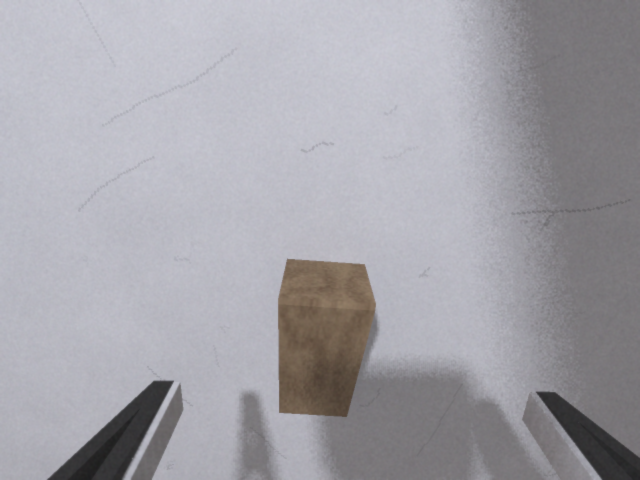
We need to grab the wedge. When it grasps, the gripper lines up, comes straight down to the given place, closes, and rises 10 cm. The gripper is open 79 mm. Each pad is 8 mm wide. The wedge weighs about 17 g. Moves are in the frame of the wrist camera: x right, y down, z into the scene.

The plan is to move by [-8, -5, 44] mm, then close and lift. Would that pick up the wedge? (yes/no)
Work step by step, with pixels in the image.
Open fingertips: [206, 326] and [432, 333]
Their height above the table: 6 mm
Way in: clear.
The fingers overlap it by 15 mm from their tips.
Width at the pads: 26 mm
Once gripped, the pads press on it head-on.
Weight: about 17 g
Center of mass: [320, 336], 0 mm horizontally from the middle of where it's gripped
The pads can hold that.
Answer: yes
